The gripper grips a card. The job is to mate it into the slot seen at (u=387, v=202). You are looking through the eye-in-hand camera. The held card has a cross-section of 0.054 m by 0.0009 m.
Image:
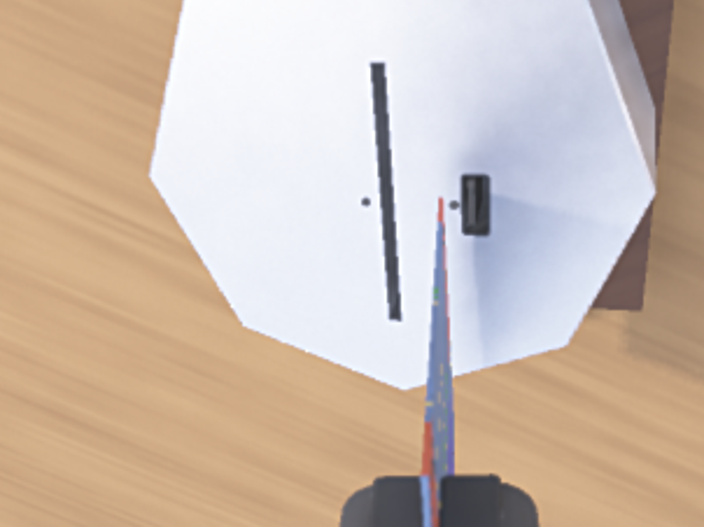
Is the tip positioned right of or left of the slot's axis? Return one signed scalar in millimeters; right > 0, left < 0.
19.4
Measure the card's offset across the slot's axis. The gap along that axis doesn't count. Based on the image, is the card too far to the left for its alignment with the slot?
No
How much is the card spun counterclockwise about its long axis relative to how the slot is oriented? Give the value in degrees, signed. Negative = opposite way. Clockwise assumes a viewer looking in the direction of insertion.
1.3
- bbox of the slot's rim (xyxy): [369, 61, 402, 321]
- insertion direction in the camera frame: [0.18, -0.60, 0.78]
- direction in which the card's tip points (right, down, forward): [0.05, -0.54, 0.84]
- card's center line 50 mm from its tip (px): (442, 473)
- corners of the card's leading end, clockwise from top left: (439, 204), (443, 203), (454, 427), (450, 427)
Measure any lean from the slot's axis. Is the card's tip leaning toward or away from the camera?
It's leaning away from the camera.
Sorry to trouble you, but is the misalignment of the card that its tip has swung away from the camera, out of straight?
Yes
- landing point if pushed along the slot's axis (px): (454, 298)
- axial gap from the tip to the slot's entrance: 9.4 mm
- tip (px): (447, 323)
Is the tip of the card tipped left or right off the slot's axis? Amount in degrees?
left, 6.0°
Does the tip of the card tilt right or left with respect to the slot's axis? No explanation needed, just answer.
left
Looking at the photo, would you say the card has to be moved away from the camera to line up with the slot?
No
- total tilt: 8.9°
